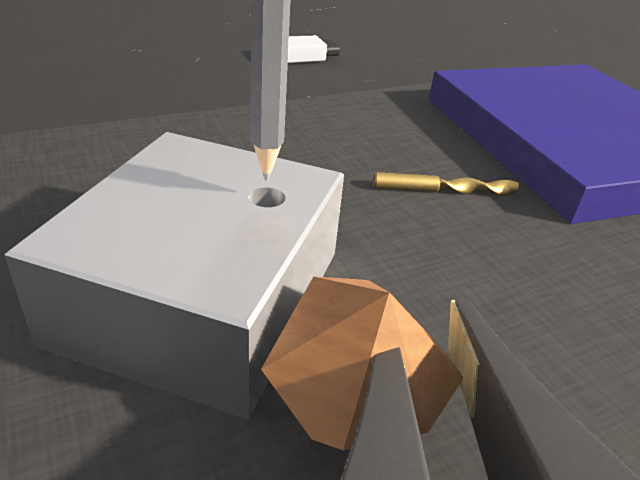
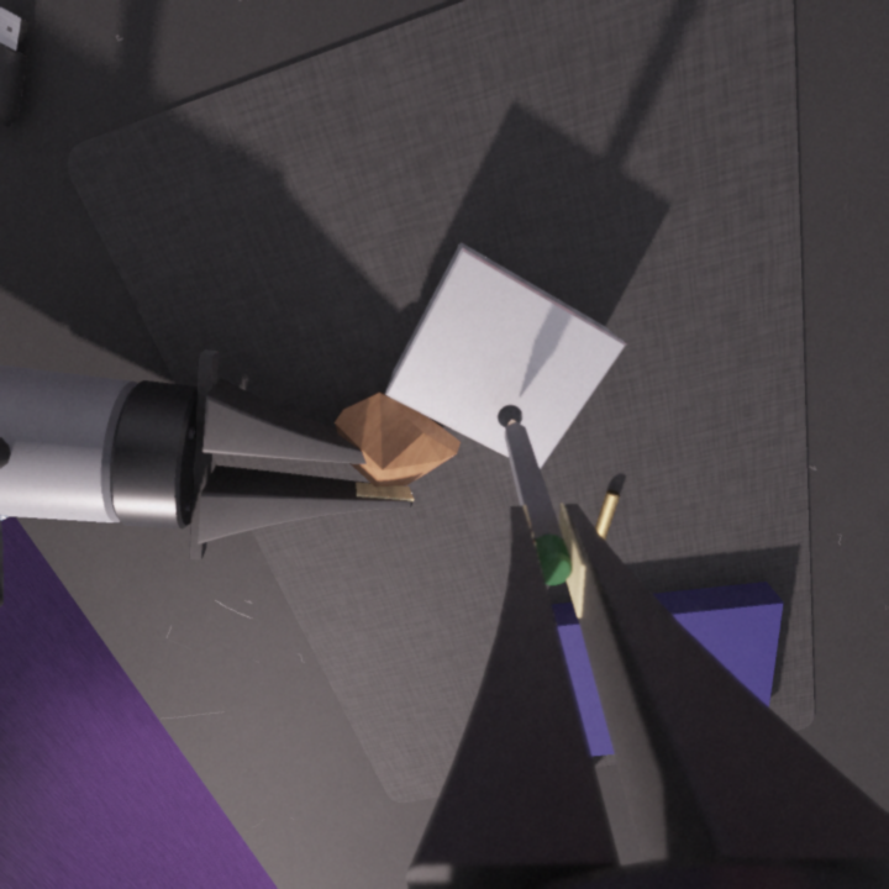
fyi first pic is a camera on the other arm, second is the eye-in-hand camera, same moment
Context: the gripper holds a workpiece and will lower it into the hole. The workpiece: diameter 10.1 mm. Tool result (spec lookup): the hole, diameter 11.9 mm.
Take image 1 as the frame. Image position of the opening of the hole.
(267, 197)
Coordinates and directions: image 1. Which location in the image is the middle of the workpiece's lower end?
(266, 180)
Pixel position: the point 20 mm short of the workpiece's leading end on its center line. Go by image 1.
(267, 121)
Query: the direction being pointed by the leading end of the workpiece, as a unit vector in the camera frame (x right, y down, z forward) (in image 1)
[-0.08, 0.80, 0.60]
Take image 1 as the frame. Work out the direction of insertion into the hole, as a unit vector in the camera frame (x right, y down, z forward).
[-0.08, 0.80, 0.60]
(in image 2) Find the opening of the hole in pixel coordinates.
(510, 416)
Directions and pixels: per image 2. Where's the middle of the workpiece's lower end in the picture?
(511, 420)
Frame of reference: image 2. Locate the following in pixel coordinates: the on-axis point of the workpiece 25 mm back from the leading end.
(518, 443)
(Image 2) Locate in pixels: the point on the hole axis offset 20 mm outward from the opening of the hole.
(514, 433)
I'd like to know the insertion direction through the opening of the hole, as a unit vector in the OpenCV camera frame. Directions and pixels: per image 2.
[0.01, -0.40, 0.91]
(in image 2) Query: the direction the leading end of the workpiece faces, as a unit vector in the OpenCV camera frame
[0.01, -0.40, 0.91]
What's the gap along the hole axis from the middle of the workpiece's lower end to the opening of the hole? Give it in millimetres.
6.2 mm
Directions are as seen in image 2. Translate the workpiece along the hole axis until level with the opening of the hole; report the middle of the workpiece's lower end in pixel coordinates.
(510, 415)
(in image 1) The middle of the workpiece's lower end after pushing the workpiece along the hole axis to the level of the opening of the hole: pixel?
(265, 197)
